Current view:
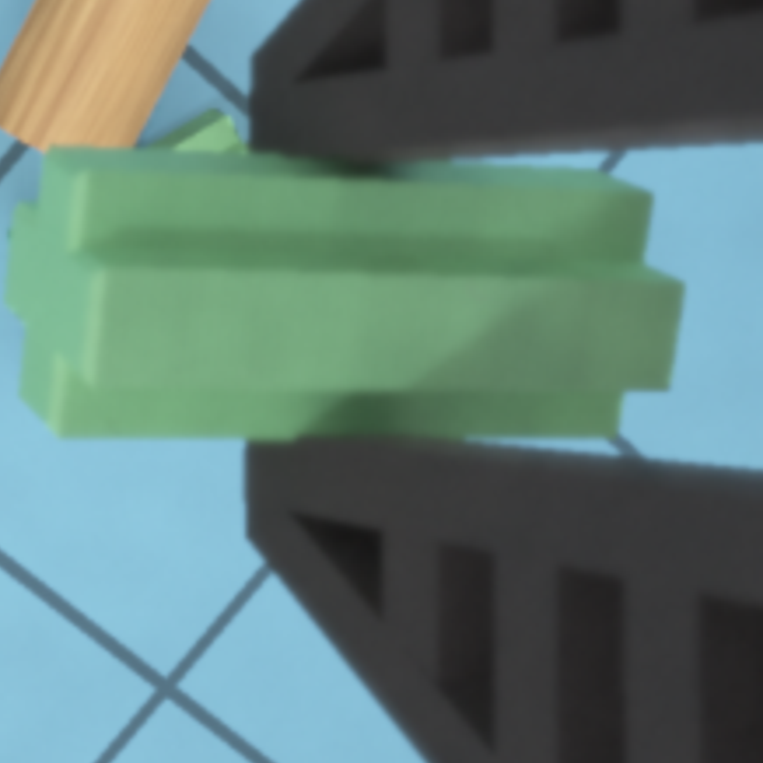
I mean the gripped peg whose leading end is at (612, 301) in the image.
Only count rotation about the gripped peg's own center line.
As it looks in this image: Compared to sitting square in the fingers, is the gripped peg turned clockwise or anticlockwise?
clockwise
